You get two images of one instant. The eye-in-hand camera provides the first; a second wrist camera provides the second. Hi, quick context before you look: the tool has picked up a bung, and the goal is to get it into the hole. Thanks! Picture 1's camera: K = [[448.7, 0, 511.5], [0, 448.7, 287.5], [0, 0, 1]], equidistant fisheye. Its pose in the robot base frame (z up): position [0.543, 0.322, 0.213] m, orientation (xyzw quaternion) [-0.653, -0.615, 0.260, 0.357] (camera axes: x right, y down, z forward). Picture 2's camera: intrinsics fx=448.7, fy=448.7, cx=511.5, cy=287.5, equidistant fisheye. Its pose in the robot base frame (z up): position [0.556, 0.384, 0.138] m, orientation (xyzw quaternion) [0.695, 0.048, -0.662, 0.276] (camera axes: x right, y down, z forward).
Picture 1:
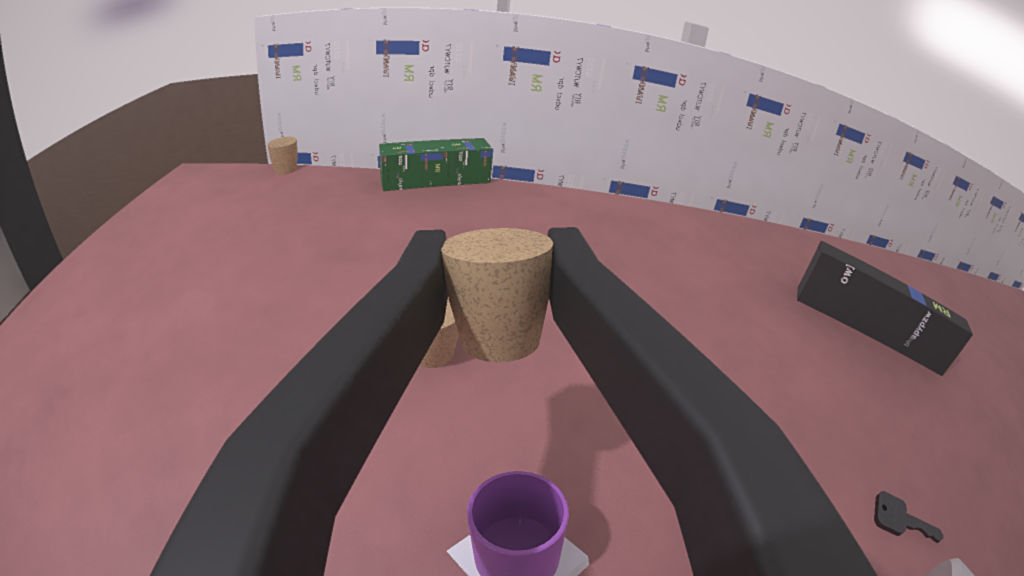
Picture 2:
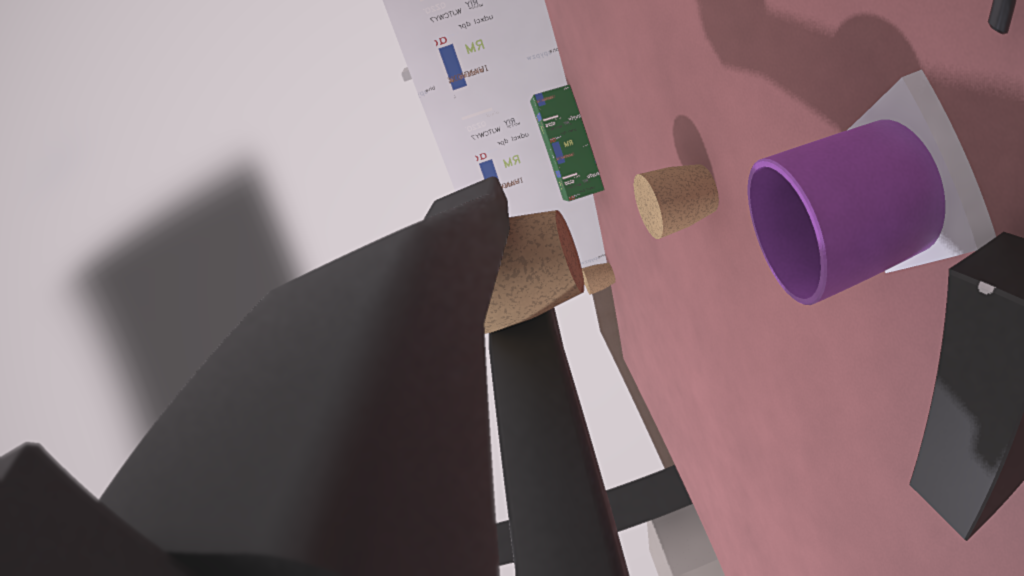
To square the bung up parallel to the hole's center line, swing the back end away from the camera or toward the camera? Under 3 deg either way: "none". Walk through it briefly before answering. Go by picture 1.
If it were straight, the bung would be seen about 52° from end-on
It's seen about 60° from end-on
Its back end leans 60 - 52 = 8° away from the camera, so its leading end points toward the camera
Final answer: toward
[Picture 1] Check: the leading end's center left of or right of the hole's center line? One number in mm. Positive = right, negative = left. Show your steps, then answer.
Leading end at (501, 341), hole at (517, 510)
Gap along the axis ≈ 42.6 mm
Pushed straight in, it lands at (503, 437)
Its miss has a component of 14.4 px left
Scale that way ≈ 3.11 px/mm
Offset = 14.4 / 3.11 = 4.6 mm
Final answer: -4.6
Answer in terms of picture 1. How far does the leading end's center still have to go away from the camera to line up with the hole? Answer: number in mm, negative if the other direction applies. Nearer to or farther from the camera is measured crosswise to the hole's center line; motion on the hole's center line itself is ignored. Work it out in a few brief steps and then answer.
Picture 1: leading end at (501, 341), hole at (517, 510)
Picture 2: leading end at (570, 251), hole at (782, 233)
Let g be the gap along the axis, d the offset away from picture 1's camera, and s the offset to the right in picture 1
s ≈ -4.6 mm
In picture 1 it looks 46.6 mm out along the axis: 0.5 g + 0.86 d + 0.03 s = 46.6
In picture 2 it looks 49.6 mm out along the axis: 0.91 g + 0.33 d - 0.26 s = 49.6
Solving: g = 42.4 mm, d = 29.7 mm
Final answer: -29.7
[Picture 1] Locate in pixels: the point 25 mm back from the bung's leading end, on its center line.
(497, 257)
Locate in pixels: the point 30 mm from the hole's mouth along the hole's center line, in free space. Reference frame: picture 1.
(519, 451)
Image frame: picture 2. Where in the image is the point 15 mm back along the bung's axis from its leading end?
(516, 268)
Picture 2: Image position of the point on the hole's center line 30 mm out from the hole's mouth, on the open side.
(648, 284)
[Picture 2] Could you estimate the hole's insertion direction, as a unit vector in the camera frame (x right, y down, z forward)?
[0.92, -0.34, -0.18]
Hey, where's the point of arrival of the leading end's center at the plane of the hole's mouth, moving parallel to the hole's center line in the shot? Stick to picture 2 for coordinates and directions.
(723, 195)
